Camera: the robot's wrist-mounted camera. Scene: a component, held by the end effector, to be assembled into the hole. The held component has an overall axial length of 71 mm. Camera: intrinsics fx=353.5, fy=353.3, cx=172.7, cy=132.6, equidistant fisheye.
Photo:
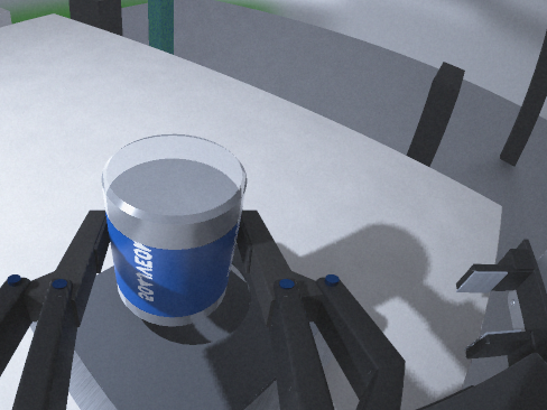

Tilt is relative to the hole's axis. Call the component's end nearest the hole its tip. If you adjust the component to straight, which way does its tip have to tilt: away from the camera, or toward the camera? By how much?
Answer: Away from the camera, 2 degrees
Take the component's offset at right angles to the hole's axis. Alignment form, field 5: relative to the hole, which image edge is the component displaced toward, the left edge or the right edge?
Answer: Left edge
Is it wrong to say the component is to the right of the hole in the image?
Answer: Yes
